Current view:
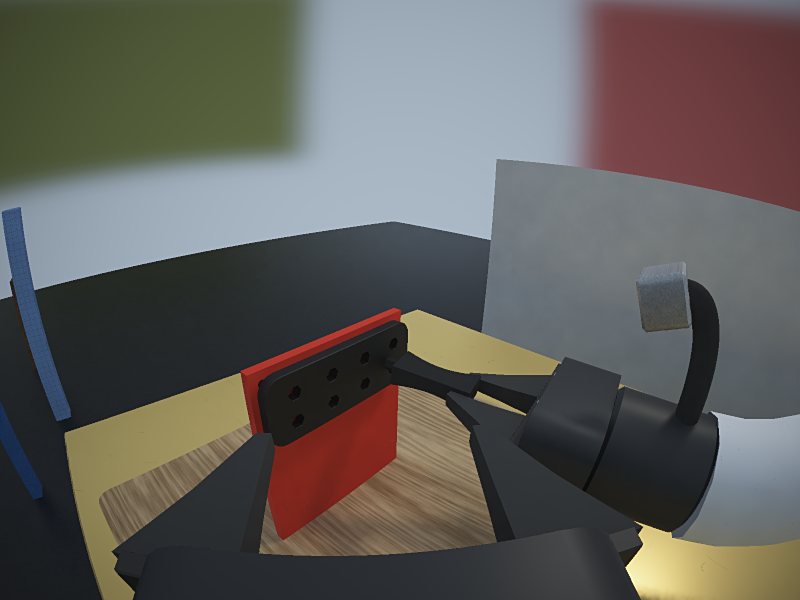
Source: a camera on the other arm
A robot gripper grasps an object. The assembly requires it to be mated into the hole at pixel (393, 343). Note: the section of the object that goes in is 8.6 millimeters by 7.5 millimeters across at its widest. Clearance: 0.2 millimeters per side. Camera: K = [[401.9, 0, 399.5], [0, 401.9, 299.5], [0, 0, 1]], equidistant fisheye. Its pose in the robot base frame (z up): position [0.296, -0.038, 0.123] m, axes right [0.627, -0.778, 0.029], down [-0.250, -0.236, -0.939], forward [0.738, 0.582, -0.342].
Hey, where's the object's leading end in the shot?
(387, 362)
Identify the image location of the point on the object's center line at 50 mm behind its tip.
(459, 388)
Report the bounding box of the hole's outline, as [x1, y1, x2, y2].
[389, 337, 397, 350]
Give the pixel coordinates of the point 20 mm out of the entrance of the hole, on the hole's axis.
(418, 353)
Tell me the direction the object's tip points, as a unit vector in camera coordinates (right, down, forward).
[-0.88, -0.26, 0.39]
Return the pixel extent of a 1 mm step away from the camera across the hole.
0.9
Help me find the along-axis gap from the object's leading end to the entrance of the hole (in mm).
0.9 mm
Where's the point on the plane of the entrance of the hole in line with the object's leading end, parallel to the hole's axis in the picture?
(386, 362)
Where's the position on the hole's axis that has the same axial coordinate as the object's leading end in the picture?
(394, 344)
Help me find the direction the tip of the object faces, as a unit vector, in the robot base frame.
[-0.20, 0.98, 0.09]
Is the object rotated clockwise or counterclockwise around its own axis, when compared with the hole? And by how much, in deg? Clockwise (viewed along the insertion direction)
Can't tell exactly from this view: somewhere between 20° clockwise and 11° counterclockwise. I'd look again from closer, or from another side.
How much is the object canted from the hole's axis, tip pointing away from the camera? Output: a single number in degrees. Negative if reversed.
-13
